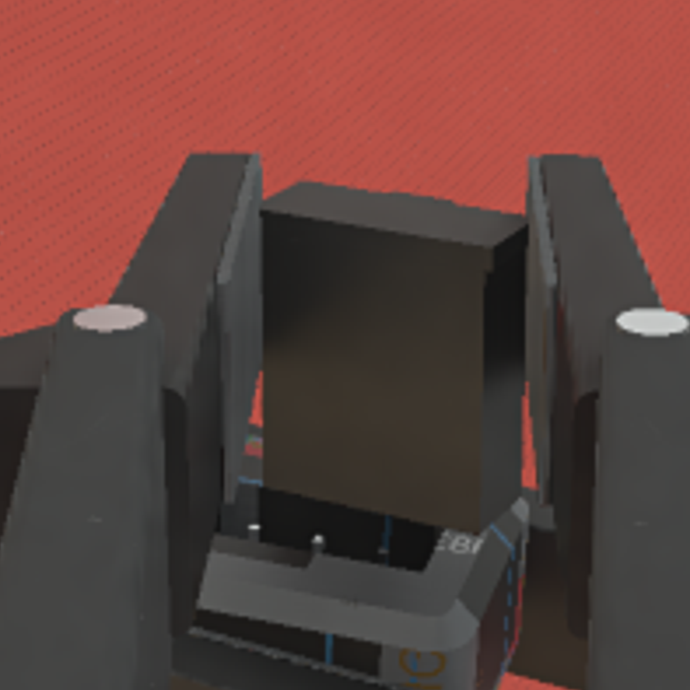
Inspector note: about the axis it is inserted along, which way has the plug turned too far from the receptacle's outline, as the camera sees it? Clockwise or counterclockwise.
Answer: clockwise

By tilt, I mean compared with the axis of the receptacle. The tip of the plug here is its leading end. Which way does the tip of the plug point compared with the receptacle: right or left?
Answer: Right

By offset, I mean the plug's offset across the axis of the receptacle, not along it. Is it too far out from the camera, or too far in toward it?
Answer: Too far in toward the camera, 1.3 mm.

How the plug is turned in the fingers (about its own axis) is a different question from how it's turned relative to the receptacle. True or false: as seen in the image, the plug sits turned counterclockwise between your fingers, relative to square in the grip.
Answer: False

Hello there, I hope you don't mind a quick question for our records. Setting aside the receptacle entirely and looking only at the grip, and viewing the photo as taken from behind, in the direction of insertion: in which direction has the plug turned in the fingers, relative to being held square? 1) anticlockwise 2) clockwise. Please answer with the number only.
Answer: 2

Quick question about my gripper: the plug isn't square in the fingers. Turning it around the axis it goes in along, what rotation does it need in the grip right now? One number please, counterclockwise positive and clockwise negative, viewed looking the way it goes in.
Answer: 26°

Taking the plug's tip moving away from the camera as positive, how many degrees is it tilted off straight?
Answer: -6°

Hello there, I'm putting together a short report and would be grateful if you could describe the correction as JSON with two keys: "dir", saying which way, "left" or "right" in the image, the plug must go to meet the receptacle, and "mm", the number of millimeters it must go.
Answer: {"dir": "left", "mm": 6.3}

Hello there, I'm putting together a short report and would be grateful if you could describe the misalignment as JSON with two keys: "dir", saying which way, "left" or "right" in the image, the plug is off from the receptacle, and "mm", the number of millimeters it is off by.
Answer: {"dir": "right", "mm": 6.3}

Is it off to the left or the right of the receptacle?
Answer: right
